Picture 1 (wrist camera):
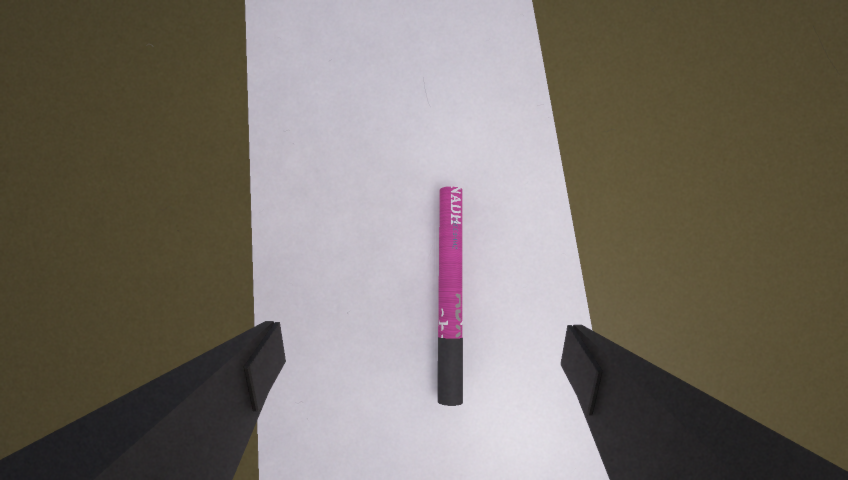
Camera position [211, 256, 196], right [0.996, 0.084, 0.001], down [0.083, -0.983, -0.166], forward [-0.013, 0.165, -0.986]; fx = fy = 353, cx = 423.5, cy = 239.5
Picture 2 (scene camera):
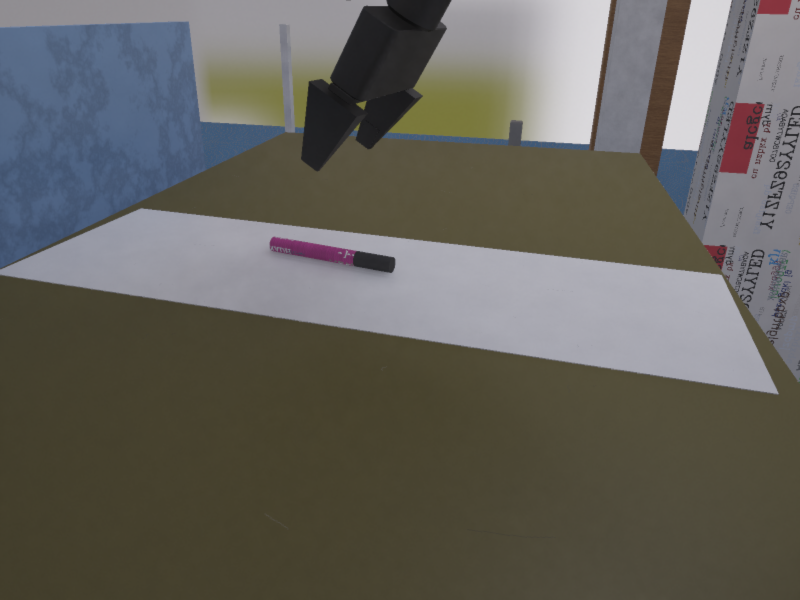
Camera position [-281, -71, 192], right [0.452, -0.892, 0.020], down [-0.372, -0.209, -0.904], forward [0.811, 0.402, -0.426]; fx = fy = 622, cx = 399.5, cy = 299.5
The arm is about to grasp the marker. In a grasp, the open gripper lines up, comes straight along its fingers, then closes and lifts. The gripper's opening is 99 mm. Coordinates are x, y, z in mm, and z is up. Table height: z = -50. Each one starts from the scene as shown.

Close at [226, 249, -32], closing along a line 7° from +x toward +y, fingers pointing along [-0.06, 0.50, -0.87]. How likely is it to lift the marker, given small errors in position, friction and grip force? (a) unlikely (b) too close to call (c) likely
a

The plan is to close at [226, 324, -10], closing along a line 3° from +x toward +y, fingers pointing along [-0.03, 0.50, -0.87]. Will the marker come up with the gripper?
No.

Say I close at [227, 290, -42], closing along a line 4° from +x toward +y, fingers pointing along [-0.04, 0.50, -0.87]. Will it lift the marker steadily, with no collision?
Yes

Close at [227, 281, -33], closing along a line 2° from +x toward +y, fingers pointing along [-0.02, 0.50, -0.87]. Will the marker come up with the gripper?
No.

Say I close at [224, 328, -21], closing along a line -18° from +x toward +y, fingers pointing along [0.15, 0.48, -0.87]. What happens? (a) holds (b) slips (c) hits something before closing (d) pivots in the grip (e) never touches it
e

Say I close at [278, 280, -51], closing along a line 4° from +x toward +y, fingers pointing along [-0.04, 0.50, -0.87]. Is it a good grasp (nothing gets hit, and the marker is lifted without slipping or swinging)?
No

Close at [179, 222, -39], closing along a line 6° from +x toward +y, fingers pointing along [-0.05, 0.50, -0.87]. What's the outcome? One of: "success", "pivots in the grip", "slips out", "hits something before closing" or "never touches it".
hits something before closing

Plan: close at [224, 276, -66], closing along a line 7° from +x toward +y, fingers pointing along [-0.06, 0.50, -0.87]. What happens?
A finger hits the table on the way in.
